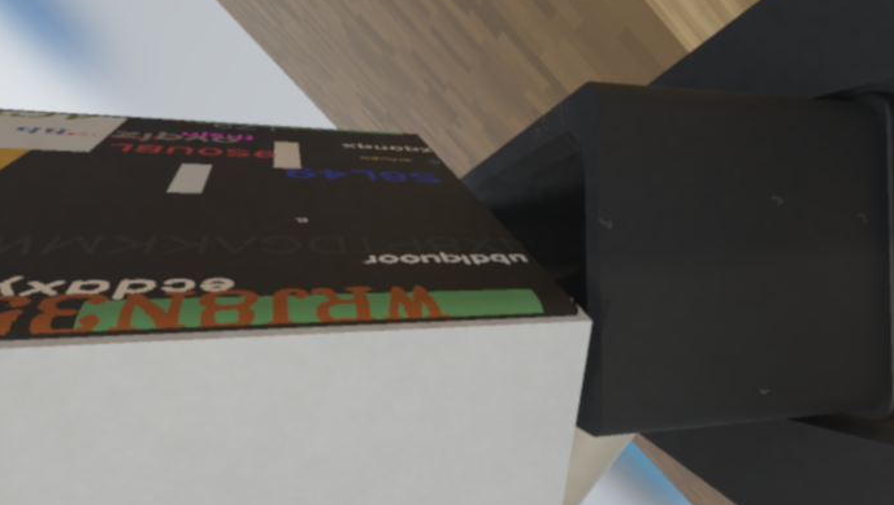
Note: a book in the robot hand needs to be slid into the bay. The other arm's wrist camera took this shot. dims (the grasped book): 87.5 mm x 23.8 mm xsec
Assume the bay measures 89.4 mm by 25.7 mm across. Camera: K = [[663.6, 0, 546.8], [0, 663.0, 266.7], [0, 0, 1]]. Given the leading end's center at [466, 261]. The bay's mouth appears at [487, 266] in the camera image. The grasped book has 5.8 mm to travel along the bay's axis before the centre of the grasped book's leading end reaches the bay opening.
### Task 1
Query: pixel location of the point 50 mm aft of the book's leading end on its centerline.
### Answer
[80, 265]

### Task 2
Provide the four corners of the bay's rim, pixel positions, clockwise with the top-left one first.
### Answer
[443, 215], [577, 141], [581, 377], [445, 323]

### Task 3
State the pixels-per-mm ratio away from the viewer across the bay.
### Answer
1.3

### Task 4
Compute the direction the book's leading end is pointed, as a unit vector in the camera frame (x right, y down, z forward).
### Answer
[0.93, -0.01, 0.37]

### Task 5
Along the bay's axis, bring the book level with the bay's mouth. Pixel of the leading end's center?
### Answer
[503, 261]

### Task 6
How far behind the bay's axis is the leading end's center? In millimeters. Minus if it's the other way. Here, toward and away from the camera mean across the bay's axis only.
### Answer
-11

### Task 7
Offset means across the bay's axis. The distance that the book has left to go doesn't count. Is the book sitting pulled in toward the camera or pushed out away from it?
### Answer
Pulled in toward the camera, 11 mm.

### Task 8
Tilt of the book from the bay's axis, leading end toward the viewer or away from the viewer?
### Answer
Away

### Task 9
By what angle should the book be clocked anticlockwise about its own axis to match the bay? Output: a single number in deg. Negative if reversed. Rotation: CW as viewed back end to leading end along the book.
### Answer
22
